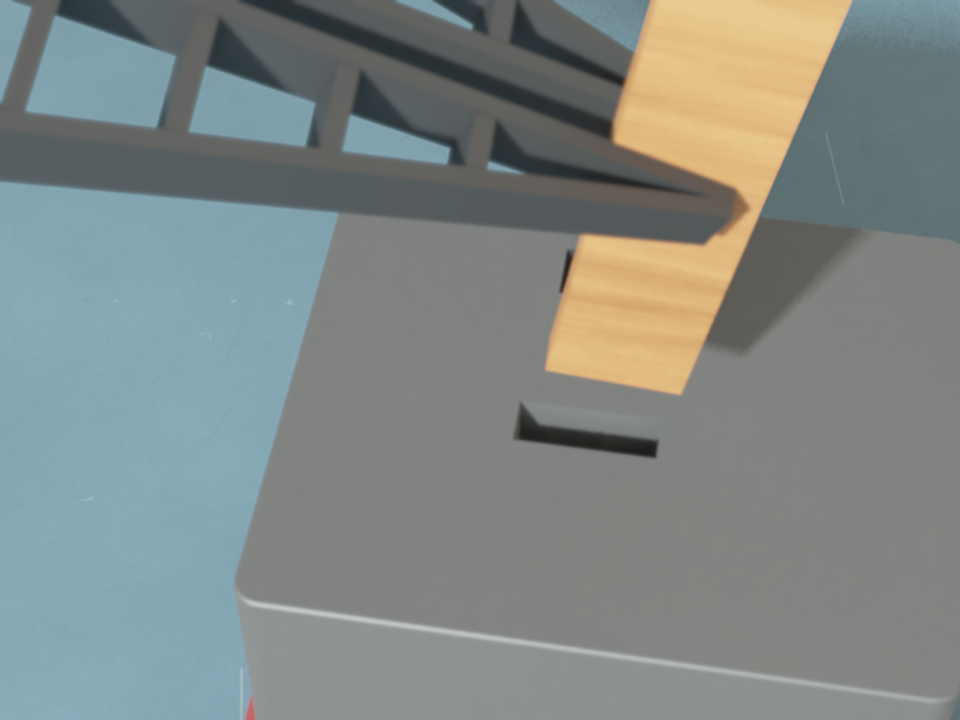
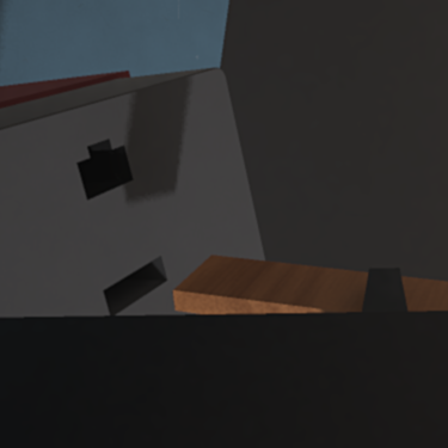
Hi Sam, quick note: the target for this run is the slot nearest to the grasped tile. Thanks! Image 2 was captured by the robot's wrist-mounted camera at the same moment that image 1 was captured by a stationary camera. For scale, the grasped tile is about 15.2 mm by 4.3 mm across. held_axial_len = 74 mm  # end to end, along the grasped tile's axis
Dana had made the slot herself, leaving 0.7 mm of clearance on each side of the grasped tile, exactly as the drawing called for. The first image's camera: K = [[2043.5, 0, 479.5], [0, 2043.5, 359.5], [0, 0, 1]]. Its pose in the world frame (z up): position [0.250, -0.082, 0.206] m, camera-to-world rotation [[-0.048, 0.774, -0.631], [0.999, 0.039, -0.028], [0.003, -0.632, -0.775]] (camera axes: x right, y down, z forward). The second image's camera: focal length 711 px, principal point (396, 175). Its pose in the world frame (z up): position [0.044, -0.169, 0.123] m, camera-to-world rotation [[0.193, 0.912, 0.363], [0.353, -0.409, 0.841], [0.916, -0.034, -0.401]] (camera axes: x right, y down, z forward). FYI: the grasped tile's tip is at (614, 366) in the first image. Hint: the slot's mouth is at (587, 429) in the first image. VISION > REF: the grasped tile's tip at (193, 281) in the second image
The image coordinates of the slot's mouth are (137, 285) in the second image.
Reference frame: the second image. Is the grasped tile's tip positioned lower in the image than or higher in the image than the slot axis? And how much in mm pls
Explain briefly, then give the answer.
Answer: Tip at (193, 281), slot at (137, 285)
Gap along the axis ≈ 12.2 mm
Pushed straight in, it lands at (145, 279)
Its miss has a component of 5.8 px up in the image
Scale that way ≈ 4.99 px/mm
Offset = 5.8 / 4.99 = 1.2 mm
So: higher, 1.2 mm

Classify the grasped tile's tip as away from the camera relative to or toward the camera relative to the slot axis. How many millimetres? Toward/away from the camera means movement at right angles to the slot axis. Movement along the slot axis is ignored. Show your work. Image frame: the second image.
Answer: The second image: tip at (193, 281), slot at (137, 285)
The first image: tip at (614, 366), slot at (587, 429)
Let g be the gap along the axis, d the offset away from the second image's camera, and s the offset downward in the second image
s ≈ -1.2 mm
In the second image it looks 10.4 mm out along the axis: 0.73 g + 0.69 d = 10.4
In the first image it looks 7.3 mm out along the axis: 0.61 g - 0.41 d - 0.68 s = 7.3
Solving: g = 12.1 mm, d = 2.2 mm
So: away, 2.2 mm

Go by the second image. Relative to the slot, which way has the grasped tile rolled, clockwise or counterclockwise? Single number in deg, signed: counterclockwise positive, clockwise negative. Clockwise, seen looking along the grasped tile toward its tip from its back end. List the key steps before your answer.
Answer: Across its tip, its midline runs from (192, 271) to (194, 290)
Matched to the slot, that would run from (192, 271) to (194, 291)
So it's rolled about 2° counterclockwise
So: 2

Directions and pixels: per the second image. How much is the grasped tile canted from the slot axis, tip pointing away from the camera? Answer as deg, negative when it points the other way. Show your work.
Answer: If it were straight, the grasped tile would be seen about 51° from end-on
It's seen about 62° from end-on
Its back end leans 62 - 51 = 11° away from the camera, so its tip points toward the camera
So: -11
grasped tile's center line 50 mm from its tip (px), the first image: (710, 103)
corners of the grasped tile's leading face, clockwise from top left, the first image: (550, 337), (683, 361), (680, 395), (545, 370)
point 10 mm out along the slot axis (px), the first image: (591, 375)
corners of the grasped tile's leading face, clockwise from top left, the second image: (171, 290), (210, 254), (212, 273), (174, 310)
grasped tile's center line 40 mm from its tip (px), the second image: (389, 305)
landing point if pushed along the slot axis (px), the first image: (609, 432)
